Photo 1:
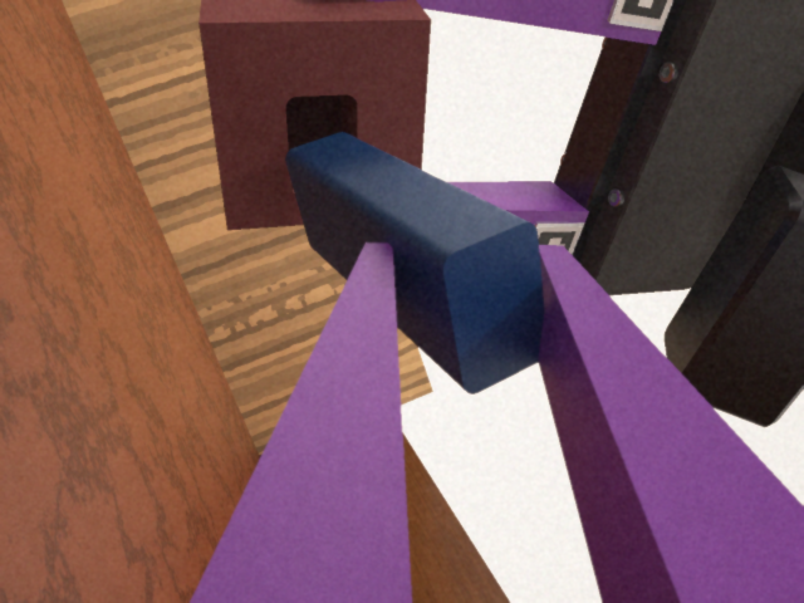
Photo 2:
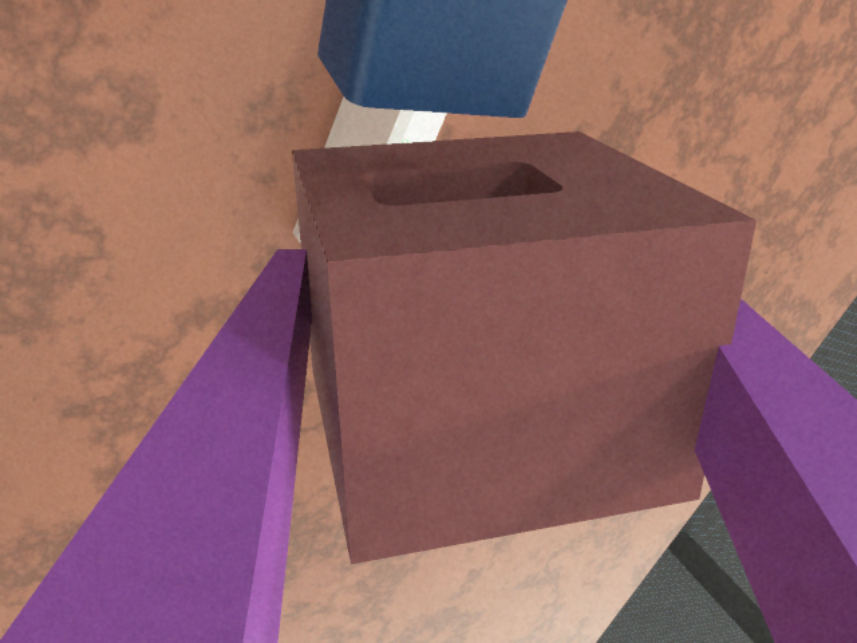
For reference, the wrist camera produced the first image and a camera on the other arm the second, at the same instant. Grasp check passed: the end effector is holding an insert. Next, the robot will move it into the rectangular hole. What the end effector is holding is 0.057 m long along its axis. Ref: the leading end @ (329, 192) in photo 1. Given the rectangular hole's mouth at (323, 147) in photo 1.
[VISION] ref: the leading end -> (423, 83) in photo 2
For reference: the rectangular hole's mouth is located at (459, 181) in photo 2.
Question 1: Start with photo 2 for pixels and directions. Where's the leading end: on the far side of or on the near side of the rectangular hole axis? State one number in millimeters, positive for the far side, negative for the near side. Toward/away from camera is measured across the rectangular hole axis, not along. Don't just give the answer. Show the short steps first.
Photo 2: leading end at (423, 83), rectangular hole at (459, 181)
Photo 1: leading end at (329, 192), rectangular hole at (323, 147)
Let g be the gap along the axis, d the offset away from photo 2's camera, and s the offset to the right in photo 2
s ≈ -4.1 mm
In photo 2 it looks 10.3 mm out along the axis: 0.96 g + 0.27 d + 0.01 s = 10.3
In photo 1 it looks -0.9 mm across the axis (right is positive): -0.9 d + 0.44 s = -0.9
Solving: g = 11.1 mm, d = -1.0 mm
=> -1.0
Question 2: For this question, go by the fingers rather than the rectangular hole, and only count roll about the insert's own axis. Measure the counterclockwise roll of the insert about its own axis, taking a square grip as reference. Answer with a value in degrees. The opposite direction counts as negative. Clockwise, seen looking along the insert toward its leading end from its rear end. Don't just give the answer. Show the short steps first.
Across its leading end, its midline runs from (330, 75) to (505, 91)
Square in the fingers, that would run from (326, 65) to (513, 101)
So it's rolled about 14° counterclockwise
=> 14
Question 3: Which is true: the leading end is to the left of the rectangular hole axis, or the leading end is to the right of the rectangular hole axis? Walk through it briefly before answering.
Leading end at (423, 83), rectangular hole at (459, 181)
Gap along the axis ≈ 11.1 mm
Pushed straight in, it lands at (424, 184)
Its miss has a component of 35.2 px left
Scale that way ≈ 8.68 px/mm
Offset = 35.2 / 8.68 = 4.1 mm
=> Left
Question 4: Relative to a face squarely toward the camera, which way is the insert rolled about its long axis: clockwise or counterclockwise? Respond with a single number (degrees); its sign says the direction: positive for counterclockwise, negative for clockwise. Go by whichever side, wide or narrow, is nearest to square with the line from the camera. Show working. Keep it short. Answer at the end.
Across its leading end, its midline runs from (330, 75) to (505, 91)
Square to the camera, that would run from (328, 56) to (515, 110)
So it's rolled about 27° counterclockwise
=> 27
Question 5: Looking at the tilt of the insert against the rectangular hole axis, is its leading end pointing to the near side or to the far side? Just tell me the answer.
Far side
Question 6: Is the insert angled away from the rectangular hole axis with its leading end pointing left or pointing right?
Left
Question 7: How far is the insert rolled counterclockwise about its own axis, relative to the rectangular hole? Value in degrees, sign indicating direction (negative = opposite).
10
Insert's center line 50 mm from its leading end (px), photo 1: (469, 290)
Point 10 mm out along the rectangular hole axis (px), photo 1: (329, 170)
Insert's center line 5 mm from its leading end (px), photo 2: (435, 37)
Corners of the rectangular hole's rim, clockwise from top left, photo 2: (358, 172), (525, 160), (570, 191), (379, 207)
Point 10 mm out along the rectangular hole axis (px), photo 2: (460, 92)
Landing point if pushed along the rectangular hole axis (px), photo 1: (323, 166)
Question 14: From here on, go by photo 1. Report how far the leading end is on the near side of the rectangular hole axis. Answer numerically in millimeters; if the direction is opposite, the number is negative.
-4.1
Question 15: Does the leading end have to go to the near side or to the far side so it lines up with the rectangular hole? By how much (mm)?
Near side, 4.1 mm
